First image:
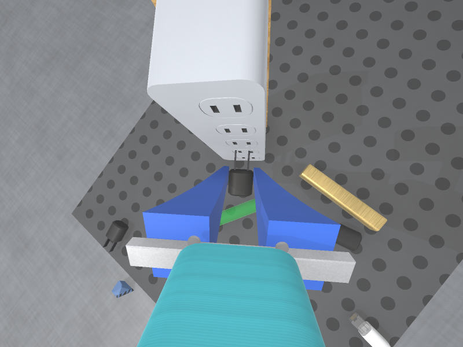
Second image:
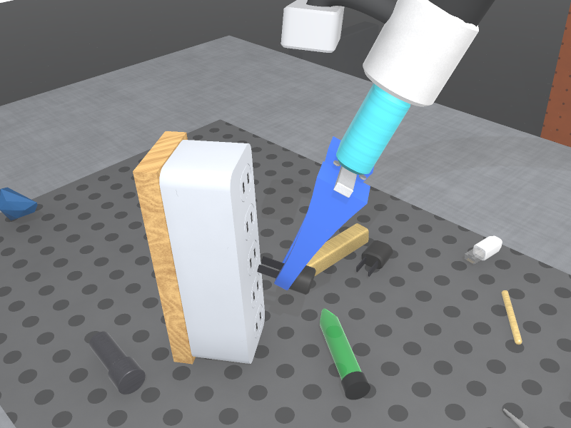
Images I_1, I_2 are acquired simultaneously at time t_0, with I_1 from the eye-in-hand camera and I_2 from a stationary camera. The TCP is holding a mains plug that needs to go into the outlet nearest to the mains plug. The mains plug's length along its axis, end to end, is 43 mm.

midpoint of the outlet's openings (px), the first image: (241, 143)
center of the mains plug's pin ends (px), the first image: (242, 150)
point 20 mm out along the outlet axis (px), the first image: (240, 164)
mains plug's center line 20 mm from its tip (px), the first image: (241, 171)
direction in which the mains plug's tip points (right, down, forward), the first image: [0.05, -0.98, -0.18]
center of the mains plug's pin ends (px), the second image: (260, 263)
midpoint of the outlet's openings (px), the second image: (252, 257)
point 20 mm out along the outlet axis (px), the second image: (278, 260)
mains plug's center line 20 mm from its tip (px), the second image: (284, 272)
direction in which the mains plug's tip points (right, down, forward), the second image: [-0.94, -0.32, 0.06]
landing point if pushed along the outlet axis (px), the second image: (253, 263)
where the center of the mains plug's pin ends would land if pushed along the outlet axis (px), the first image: (242, 145)
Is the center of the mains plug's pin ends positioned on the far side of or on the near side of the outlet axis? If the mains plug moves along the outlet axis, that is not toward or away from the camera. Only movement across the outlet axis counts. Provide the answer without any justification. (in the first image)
far side
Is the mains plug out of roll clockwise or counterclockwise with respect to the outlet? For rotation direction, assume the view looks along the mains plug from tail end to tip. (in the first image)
clockwise
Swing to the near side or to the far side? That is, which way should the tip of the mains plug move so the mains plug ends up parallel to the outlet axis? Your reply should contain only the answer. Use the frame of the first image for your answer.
far side
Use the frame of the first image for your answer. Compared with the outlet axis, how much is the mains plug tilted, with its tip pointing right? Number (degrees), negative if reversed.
0
